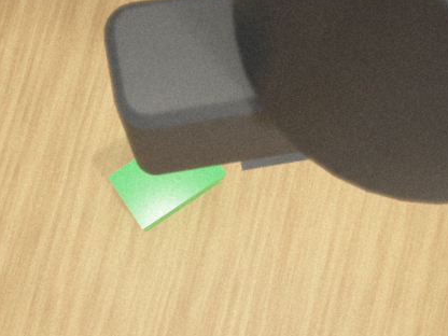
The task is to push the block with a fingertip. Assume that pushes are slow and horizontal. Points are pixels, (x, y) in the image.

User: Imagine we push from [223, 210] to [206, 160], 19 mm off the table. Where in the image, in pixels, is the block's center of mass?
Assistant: [167, 179]

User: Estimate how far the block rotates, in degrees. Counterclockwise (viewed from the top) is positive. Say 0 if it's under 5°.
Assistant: 36
